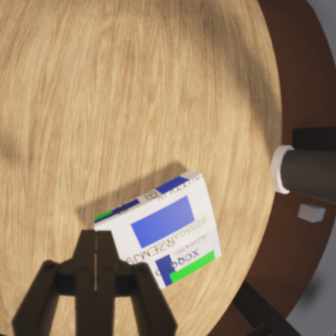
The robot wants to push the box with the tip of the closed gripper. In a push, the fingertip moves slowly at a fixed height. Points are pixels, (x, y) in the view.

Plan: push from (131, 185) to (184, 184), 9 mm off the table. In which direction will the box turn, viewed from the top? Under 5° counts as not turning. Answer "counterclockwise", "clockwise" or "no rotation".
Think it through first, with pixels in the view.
In the view, it goes mostly right.
The center of mass is at (164, 240).
The push's line passes above the center of mass.
Pushing right, above the center of mass, turns it clockwise.
Answer: clockwise
